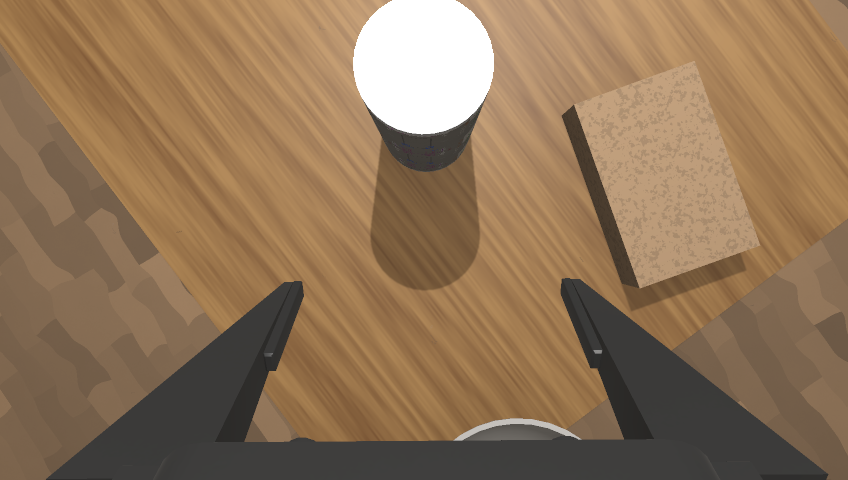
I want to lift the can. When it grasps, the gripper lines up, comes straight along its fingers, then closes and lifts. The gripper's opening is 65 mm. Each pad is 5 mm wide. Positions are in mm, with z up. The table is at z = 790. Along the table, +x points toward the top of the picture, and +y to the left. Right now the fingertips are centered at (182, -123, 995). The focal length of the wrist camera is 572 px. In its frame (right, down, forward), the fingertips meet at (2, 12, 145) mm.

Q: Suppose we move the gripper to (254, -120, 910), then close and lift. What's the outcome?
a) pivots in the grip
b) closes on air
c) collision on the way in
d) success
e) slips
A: d

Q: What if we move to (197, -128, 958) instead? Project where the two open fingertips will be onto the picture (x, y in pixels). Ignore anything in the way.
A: (347, 230) and (551, 228)

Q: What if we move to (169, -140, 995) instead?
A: (372, 339) and (630, 337)
